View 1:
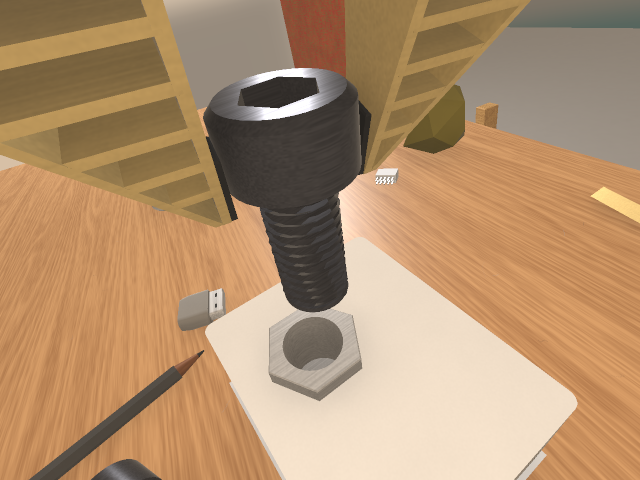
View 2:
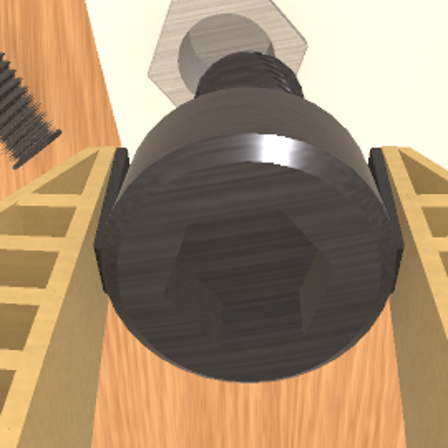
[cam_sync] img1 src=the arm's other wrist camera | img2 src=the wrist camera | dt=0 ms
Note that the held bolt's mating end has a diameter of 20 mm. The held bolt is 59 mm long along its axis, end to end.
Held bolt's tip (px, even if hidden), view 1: [316, 287]
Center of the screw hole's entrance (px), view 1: [312, 342]
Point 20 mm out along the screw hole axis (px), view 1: [304, 307]
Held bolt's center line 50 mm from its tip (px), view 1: [286, 132]
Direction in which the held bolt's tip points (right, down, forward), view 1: [0.12, 0.74, 0.66]
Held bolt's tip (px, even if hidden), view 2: [248, 101]
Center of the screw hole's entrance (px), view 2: [226, 61]
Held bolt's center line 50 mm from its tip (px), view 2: [248, 240]
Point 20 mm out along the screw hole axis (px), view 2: [222, 88]
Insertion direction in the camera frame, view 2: [0.00, -0.34, 0.94]
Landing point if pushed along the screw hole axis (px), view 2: [249, 62]
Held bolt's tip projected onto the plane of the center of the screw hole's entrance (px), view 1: [325, 336]
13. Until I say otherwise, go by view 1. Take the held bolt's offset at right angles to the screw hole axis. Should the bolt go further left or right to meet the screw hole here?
left
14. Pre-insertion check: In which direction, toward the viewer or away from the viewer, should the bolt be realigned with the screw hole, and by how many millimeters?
Toward the viewer, 1 mm
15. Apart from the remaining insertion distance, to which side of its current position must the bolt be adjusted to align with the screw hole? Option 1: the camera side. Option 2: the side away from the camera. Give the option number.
1
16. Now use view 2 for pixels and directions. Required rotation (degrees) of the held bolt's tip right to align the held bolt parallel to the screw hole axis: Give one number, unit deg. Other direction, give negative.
0
